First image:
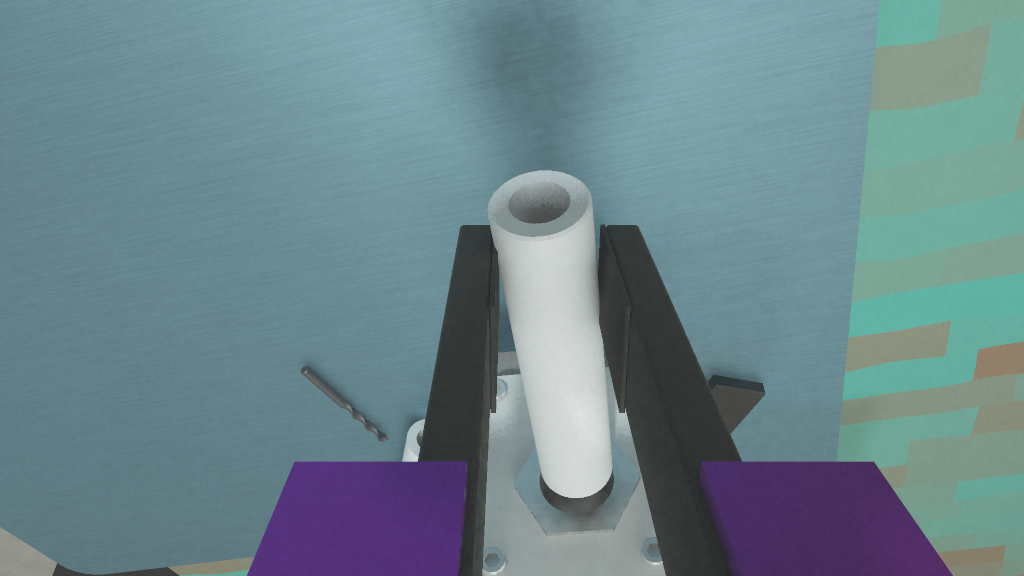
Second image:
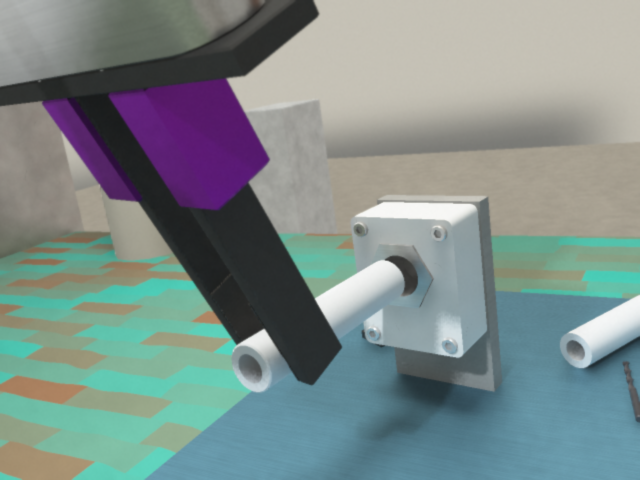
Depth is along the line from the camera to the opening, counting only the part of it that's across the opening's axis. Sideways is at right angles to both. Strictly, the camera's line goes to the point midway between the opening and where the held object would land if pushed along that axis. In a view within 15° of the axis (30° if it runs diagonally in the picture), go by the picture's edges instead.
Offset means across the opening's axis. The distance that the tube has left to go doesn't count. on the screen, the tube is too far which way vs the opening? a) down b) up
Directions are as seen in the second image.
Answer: b
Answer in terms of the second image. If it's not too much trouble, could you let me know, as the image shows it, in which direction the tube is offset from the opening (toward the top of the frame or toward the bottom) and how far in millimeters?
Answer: Toward the top of the frame, 1.4 mm
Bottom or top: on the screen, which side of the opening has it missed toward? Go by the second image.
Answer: top
